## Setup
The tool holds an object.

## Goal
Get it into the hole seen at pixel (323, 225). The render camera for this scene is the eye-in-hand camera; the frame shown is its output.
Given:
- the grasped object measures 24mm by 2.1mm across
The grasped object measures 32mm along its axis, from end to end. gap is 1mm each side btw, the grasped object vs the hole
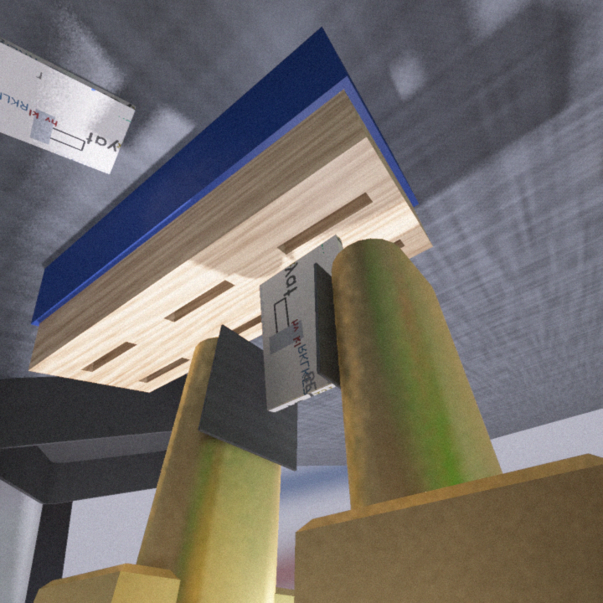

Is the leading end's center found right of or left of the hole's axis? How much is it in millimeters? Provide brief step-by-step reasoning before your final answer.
Leading end at (297, 262), hole at (323, 225)
Gap along the axis ≈ 8.6 mm
Pushed straight in, it lands at (291, 236)
Its miss has a component of 33.1 px left
Scale that way ≈ 4.03 px/mm
Offset = 33.1 / 4.03 = 8.2 mm
=> left, 8.2 mm
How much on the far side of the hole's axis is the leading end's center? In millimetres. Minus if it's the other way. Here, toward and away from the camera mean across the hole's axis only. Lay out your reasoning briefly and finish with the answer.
Leading end at (297, 262), hole at (323, 225)
Gap along the axis ≈ 8.6 mm
Pushed straight in, it lands at (291, 236)
Its miss has a component of 1.8 px farther from the camera
Scale that way ≈ 2.73 px/mm
Offset = 1.8 / 2.73 = 0.7 mm
=> +0.7
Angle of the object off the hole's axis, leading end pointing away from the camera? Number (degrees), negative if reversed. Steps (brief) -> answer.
Leading end at (297, 262)
30 mm back along its center line: (315, 382)
If it were straight, that would be at (325, 383)
The difference has a component of 3.2 px closer to the camera
At about 1.73 px/mm, that's 3.2 / 1.73 = 1.8 mm
Its rear end leans asin(1.8 / 30) = 3° that way, so its leading end points farther from the camera
=> +3
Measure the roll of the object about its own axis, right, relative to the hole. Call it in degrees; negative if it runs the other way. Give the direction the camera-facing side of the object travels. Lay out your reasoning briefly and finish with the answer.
Across its leading end, its midline runs from (261, 286) to (338, 235)
Matched to the hole, that would run from (258, 284) to (340, 238)
So it's rolled about 5° left
=> -5
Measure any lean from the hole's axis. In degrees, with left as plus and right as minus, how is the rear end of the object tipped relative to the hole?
+3°
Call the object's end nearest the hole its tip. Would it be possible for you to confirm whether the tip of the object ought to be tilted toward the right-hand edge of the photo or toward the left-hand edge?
It ought to be tilted toward the left-hand edge.
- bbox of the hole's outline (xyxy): [276, 191, 373, 254]
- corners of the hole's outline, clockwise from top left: (276, 247), (365, 191), (373, 202), (286, 254)
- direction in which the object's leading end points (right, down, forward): [-0.13, -0.81, 0.58]
